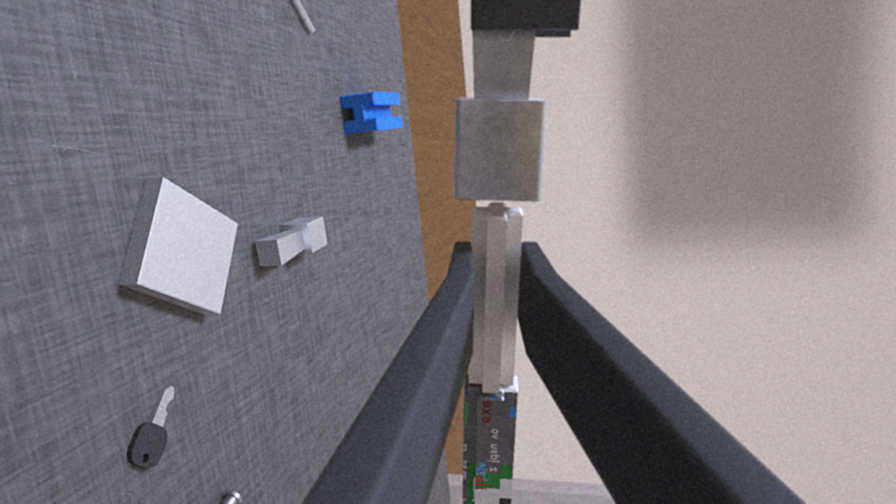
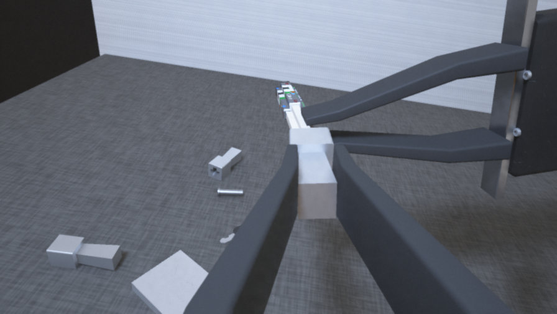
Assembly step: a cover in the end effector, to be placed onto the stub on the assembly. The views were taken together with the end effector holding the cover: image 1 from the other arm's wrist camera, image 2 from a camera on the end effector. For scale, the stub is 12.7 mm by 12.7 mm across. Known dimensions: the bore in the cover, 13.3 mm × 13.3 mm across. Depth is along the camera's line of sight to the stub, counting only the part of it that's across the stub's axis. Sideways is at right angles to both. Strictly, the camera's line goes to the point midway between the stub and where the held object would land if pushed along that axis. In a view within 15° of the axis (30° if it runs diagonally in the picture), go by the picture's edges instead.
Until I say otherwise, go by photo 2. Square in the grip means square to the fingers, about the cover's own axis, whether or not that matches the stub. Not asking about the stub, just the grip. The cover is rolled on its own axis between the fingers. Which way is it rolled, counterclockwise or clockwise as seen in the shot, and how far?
Counterclockwise, 3°
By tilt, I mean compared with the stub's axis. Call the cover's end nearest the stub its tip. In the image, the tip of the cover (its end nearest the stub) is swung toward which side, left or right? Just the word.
right
